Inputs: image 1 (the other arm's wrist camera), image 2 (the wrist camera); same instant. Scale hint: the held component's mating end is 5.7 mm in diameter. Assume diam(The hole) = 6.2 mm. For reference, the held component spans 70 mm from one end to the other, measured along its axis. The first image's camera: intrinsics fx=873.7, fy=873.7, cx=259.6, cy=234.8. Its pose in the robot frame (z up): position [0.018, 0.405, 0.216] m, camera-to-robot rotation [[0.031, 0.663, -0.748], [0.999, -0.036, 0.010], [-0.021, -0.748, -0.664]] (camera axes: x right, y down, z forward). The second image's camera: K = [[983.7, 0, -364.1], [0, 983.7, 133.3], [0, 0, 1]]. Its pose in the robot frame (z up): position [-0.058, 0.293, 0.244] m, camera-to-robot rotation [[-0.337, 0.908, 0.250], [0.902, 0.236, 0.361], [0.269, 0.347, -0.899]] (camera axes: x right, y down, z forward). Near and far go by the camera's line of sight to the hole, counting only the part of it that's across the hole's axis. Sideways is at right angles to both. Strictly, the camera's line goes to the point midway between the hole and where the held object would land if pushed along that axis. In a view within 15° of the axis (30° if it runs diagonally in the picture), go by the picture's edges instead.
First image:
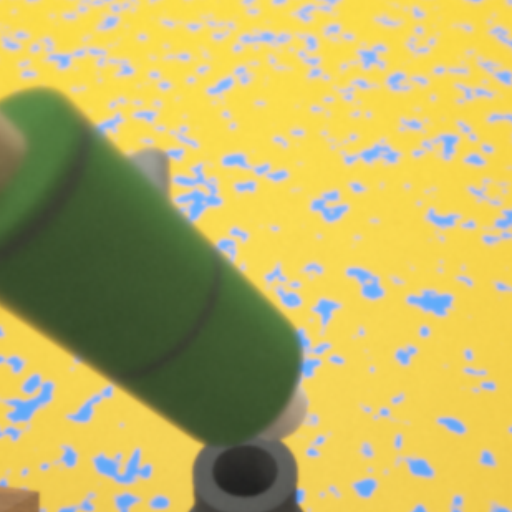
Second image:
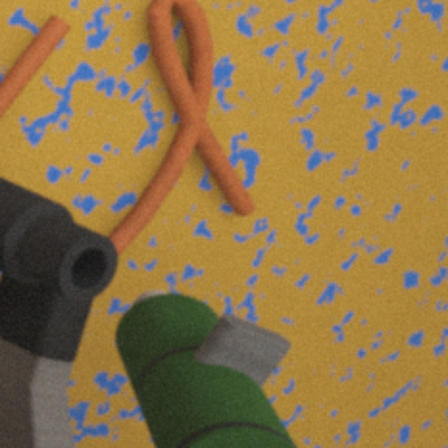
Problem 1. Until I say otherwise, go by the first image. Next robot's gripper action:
Swing the held component's tail end 29.3° right and 16.5° to the far side, pivoting on its leading end. Move the held component 0.3 cm left and 0.1 cm to the far side. Then slide it straight in.
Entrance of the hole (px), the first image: [245, 470]
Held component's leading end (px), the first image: [280, 410]
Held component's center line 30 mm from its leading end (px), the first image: [54, 221]
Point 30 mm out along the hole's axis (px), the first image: [241, 204]
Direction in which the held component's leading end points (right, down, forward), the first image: [0.49, 0.53, 0.69]
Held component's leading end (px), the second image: [154, 308]
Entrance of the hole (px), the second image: [89, 268]
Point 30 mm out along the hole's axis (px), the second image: [290, 373]
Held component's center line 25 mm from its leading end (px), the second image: [209, 420]
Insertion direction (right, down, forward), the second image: [-0.32, -0.26, 0.91]
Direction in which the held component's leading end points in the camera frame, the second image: [0.25, -0.32, 0.91]
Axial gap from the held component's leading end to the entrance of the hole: 0.9 cm
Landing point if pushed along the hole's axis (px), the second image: [101, 280]
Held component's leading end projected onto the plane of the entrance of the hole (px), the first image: [278, 479]

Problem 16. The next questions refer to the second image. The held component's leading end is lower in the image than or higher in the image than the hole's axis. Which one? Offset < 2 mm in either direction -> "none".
none

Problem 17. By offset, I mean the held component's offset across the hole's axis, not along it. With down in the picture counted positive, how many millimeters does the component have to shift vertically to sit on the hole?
-1 mm
